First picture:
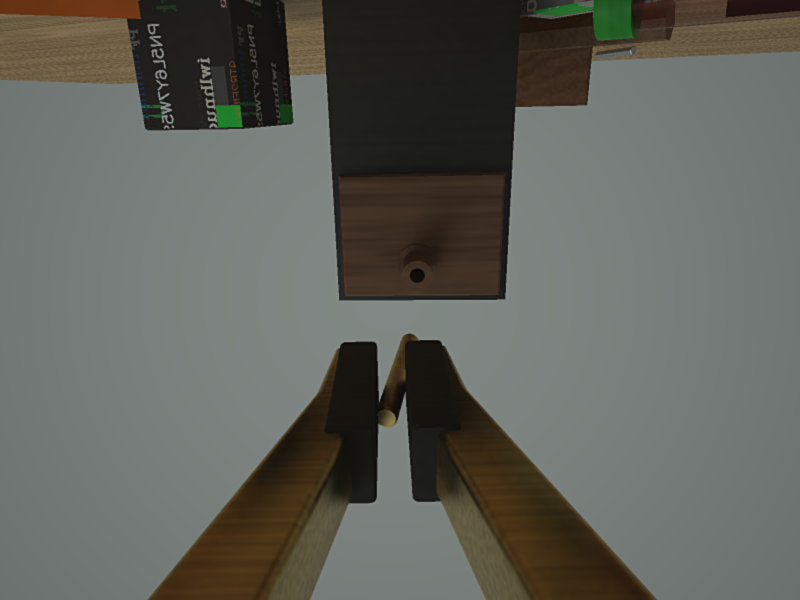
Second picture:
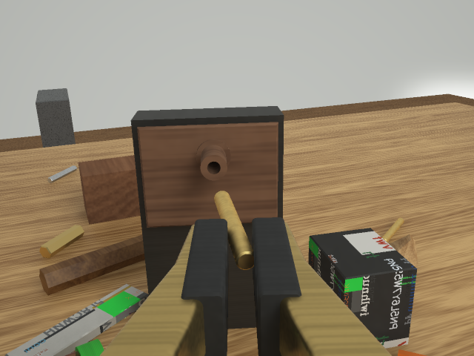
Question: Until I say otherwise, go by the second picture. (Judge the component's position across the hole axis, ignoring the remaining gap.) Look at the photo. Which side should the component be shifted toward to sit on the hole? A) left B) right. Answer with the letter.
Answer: A

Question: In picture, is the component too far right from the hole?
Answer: Yes

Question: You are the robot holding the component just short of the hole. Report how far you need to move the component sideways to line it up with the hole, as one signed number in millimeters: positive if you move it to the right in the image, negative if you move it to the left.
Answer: -2.1 mm

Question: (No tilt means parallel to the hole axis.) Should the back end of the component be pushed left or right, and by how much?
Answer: Left, 7°

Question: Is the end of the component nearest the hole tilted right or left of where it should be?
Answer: left

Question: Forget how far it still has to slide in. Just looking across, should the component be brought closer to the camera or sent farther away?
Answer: farther away
